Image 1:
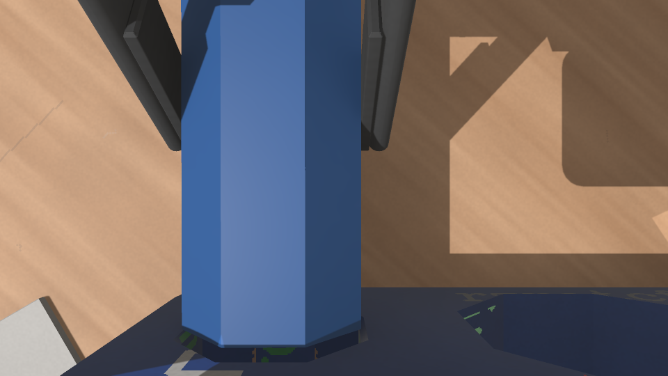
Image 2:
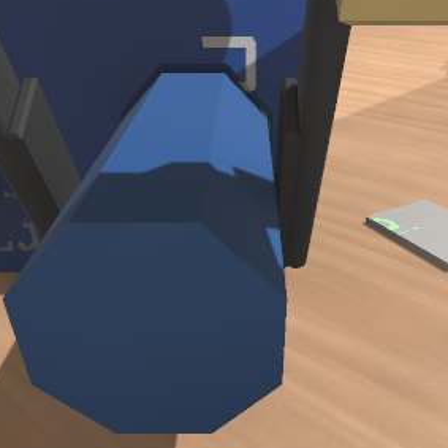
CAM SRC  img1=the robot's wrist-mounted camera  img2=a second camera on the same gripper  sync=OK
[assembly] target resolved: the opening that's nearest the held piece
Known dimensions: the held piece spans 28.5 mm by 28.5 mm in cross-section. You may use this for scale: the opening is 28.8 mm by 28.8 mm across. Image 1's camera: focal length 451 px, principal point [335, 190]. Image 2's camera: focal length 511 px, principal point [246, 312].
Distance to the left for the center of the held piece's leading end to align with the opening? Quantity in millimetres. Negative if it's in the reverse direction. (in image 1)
0.1
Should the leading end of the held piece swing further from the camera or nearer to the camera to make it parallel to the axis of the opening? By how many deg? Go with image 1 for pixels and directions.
0 degrees
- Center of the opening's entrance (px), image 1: [275, 327]
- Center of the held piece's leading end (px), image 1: [276, 318]
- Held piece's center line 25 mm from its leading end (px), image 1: [276, 172]
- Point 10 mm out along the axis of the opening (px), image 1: [275, 269]
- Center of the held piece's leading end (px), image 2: [197, 147]
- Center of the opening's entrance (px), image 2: [198, 144]
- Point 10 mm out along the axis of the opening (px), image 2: [194, 161]
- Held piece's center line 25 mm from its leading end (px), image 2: [185, 197]
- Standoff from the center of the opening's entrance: 1.5 mm
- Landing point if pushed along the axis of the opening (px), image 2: [197, 145]
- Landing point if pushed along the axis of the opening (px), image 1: [276, 327]
